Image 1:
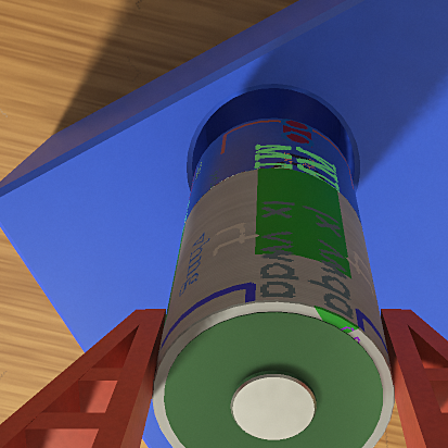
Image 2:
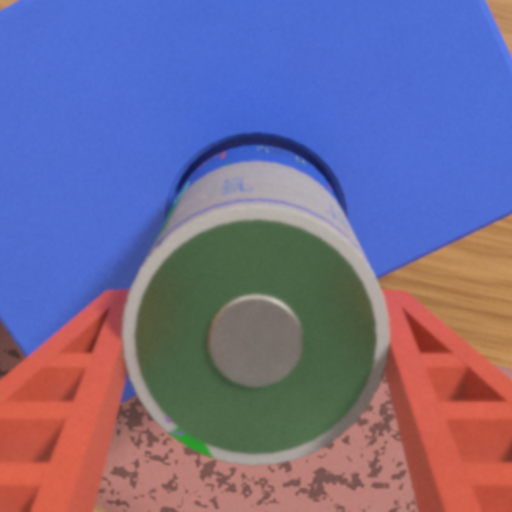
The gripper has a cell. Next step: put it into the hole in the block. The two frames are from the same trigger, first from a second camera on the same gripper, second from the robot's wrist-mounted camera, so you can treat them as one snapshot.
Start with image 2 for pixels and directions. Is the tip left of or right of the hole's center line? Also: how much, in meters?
right, 0.0001 m

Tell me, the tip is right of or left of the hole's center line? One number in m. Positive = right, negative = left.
0.0001
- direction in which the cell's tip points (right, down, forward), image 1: [0.00, -0.43, 0.90]
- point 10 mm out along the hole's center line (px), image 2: (255, 239)
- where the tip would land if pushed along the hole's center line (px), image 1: (272, 178)
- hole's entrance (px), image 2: (255, 220)
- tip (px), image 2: (256, 229)
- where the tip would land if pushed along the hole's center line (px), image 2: (256, 211)

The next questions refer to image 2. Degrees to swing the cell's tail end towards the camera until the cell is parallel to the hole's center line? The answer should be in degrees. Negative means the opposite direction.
-10

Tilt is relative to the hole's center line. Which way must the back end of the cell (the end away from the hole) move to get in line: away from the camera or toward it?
Away from the camera
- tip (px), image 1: (272, 191)
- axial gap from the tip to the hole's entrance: 0.0094 m
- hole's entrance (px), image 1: (273, 169)
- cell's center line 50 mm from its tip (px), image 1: (273, 349)
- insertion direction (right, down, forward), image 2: [0.00, -0.27, 0.96]

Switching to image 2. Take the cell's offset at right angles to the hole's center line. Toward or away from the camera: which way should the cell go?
Away from the camera

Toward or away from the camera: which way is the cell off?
Toward the camera
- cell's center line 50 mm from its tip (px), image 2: (255, 310)
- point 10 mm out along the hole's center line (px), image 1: (273, 183)

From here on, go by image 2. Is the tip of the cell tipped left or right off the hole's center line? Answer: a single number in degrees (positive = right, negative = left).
0

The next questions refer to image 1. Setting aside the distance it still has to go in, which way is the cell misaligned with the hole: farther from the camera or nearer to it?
Farther

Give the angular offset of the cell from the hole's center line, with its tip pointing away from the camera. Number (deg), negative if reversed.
-10

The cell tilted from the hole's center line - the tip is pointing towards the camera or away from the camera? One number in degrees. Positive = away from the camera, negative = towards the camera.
-10
